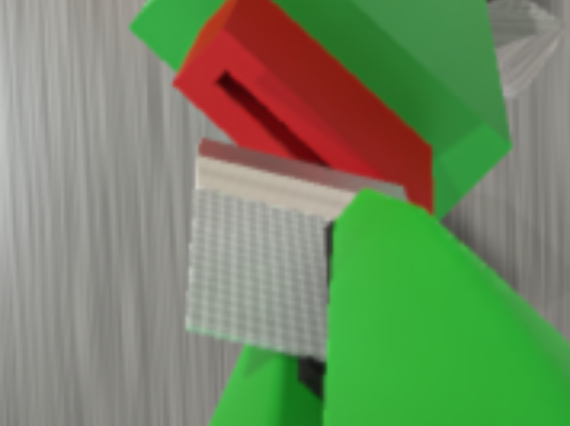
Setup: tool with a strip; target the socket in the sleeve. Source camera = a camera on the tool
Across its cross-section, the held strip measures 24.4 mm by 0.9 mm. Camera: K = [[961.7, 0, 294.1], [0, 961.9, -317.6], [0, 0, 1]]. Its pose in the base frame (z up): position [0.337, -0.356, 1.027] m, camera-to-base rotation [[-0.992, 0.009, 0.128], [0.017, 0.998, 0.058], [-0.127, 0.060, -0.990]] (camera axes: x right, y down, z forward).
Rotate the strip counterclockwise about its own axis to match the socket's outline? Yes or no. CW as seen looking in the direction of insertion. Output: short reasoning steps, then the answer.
Across its leading end, its midline runs from (200, 140) to (400, 189)
Matched to the socket, that would run from (222, 100) to (378, 229)
So it's rolled about 25° counterclockwise
Answer: no

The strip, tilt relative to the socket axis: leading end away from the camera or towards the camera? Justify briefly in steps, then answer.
Leading end at (301, 165)
20 mm back along its center line: (316, 280)
If it were straight, that would be at (275, 283)
The difference has a component of 11.7 px towards the camera
At about 10.01 px/mm, that's 11.7 / 10.01 = 1.2 mm
Its tail end leans asin(1.2 / 20) = 3° that way, so its leading end points away from the camera
Answer: away

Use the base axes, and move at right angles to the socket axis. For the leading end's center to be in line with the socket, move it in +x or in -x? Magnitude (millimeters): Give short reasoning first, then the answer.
Move right ≈ -0.3 mm, along [-0.98, 0.22, 0.00]
Move away from the camera ≈ -0.2 mm, along [0.22, 0.98, 0.00]
x: -0.3 × -0.98 + -0.2 × 0.22 = 0.2 mm
Answer: 0.2 mm +x

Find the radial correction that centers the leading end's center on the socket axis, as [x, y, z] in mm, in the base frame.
[0.3, -0.2, 0.0]

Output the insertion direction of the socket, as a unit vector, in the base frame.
[0.00, 0.00, -1.00]

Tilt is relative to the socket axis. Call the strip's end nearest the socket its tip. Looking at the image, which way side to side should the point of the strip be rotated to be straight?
Right

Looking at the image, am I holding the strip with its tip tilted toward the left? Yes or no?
Yes

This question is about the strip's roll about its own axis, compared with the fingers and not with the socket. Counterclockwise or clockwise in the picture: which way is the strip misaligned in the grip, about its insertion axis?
counterclockwise

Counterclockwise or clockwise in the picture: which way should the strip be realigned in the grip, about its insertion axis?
clockwise
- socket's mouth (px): (301, 152)
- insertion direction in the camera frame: [0.13, -0.06, 0.99]
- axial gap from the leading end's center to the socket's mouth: 2.3 mm
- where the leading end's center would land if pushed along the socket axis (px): (303, 154)
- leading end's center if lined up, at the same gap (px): (298, 163)
